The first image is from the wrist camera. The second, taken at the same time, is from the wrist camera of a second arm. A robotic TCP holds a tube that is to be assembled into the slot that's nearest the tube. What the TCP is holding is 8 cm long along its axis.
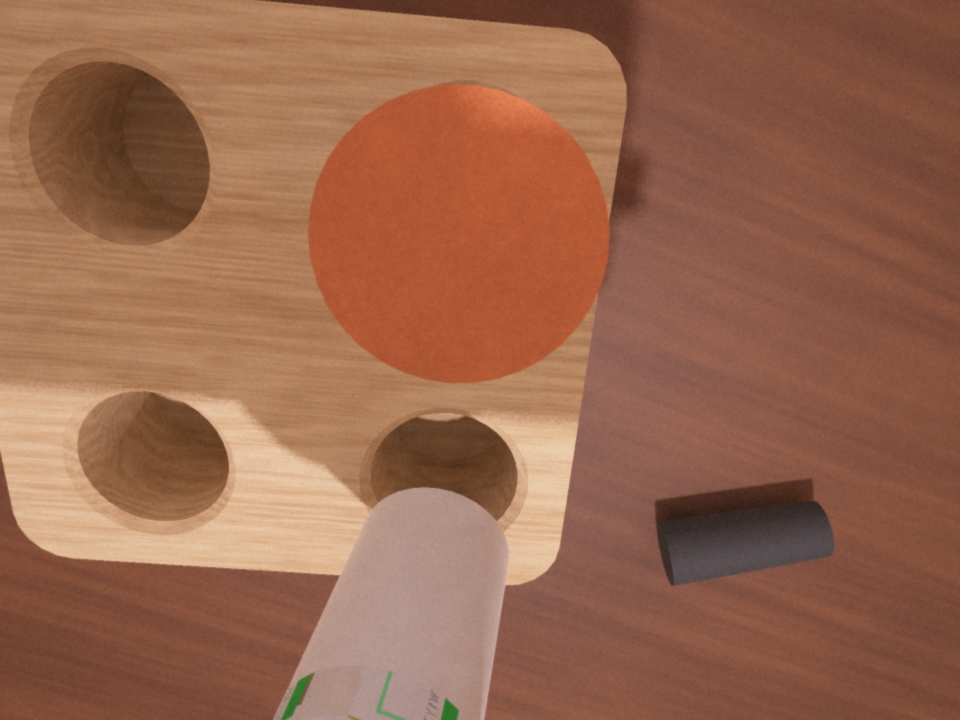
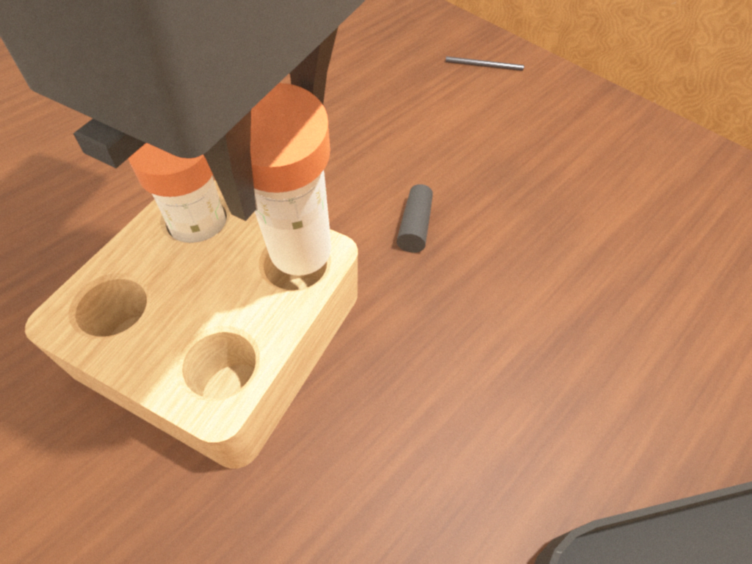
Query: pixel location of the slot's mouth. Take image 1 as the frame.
(443, 483)
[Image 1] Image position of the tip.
(435, 545)
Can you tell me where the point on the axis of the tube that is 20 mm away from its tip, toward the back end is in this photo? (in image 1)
(410, 628)
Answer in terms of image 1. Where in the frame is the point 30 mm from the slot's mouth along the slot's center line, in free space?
(435, 583)
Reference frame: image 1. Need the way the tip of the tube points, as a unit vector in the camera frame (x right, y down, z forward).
[0.15, -0.43, 0.89]
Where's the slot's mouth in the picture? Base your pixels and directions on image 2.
(295, 261)
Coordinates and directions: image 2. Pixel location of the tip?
(300, 248)
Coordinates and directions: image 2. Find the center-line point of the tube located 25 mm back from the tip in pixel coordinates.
(293, 218)
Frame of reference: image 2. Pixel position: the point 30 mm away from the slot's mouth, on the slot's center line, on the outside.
(287, 219)
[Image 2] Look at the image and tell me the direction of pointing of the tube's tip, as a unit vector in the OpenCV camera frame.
[-0.03, 0.42, 0.91]
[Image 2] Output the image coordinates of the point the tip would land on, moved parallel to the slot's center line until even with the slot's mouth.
(303, 266)
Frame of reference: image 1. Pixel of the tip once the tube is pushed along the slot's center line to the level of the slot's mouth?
(439, 503)
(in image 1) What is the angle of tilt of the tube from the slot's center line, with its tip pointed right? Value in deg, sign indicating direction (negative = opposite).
8
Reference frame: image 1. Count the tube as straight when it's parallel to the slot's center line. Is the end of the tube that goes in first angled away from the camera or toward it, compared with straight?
toward
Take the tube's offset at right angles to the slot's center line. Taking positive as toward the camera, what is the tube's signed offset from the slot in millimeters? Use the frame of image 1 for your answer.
-5 mm
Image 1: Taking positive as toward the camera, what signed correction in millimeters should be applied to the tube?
+5 mm
